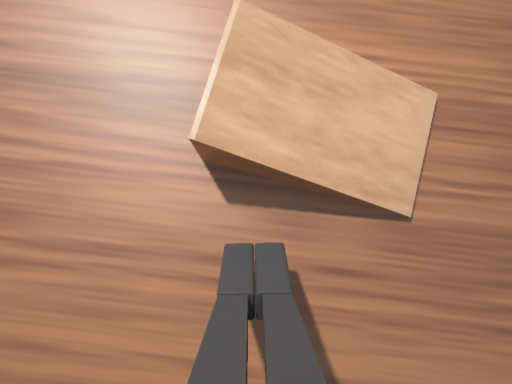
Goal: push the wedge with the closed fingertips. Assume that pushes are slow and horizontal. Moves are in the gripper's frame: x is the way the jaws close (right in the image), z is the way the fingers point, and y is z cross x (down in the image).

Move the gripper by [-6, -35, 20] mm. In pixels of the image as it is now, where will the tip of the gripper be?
[235, 145]

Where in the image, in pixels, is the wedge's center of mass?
[295, 111]

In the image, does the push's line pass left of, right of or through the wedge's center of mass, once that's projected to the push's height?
Left of it

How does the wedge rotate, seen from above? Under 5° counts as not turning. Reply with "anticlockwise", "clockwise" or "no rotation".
clockwise

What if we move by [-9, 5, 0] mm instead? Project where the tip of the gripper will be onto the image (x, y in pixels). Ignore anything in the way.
[228, 266]

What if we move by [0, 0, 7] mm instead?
[254, 245]

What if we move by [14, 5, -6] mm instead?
[295, 274]

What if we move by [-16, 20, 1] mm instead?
[213, 300]
